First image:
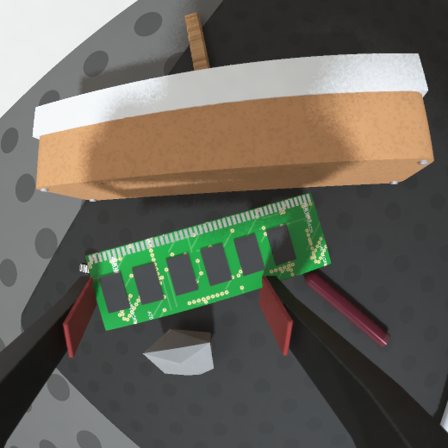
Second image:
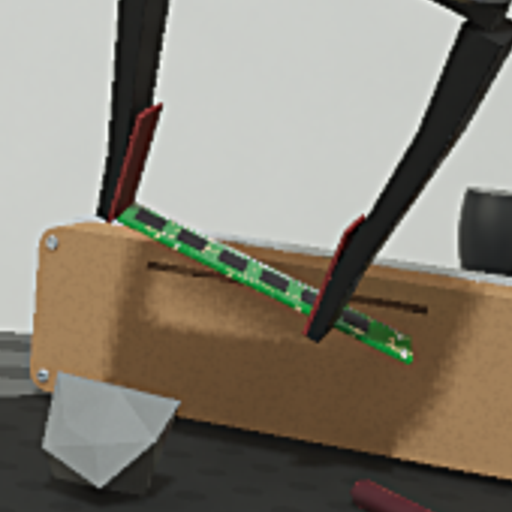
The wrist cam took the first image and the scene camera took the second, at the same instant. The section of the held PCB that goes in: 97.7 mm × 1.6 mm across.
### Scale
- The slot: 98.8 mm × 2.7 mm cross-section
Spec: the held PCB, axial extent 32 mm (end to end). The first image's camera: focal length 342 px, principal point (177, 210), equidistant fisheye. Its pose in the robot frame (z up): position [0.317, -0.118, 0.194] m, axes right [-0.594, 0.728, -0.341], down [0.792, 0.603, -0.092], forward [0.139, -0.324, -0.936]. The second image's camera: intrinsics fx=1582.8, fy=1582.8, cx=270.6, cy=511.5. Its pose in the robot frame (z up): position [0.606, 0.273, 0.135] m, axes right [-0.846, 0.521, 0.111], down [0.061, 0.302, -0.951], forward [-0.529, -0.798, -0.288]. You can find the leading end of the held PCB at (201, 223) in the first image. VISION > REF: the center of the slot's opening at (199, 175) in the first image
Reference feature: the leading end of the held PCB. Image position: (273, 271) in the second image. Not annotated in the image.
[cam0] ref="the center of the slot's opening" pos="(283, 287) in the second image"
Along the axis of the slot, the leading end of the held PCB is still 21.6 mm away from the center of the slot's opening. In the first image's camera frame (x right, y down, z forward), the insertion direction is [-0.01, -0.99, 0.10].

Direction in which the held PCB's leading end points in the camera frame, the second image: [0.07, -0.34, 0.94]
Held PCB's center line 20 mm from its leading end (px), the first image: (214, 271)
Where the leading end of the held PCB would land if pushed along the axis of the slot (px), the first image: (200, 171)
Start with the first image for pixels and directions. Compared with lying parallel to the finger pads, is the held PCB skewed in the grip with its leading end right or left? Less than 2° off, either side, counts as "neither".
Left
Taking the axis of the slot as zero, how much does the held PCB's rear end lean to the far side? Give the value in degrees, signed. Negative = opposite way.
-1
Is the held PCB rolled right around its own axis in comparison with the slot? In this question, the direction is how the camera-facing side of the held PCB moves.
Yes
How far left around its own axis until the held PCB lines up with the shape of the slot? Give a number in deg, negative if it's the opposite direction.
+20
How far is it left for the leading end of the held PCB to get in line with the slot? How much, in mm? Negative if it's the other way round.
0
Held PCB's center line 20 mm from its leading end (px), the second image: (268, 284)
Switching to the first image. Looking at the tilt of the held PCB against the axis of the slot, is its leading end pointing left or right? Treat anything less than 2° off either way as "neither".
Left
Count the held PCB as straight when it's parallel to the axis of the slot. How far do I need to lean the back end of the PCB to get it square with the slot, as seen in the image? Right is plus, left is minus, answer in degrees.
-15°
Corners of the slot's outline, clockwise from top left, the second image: (151, 261), (423, 305), (422, 314), (150, 269)
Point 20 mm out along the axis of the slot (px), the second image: (264, 294)
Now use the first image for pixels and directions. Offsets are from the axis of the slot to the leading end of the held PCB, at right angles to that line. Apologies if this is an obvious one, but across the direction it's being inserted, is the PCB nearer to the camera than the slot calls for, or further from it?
nearer
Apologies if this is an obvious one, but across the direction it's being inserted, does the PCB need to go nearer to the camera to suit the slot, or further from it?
further
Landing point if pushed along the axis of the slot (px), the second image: (293, 264)
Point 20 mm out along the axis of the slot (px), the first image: (200, 221)
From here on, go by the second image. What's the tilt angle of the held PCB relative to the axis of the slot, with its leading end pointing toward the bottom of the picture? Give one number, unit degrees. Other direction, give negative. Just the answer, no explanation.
-10
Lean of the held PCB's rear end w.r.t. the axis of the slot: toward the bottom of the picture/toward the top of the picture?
Down
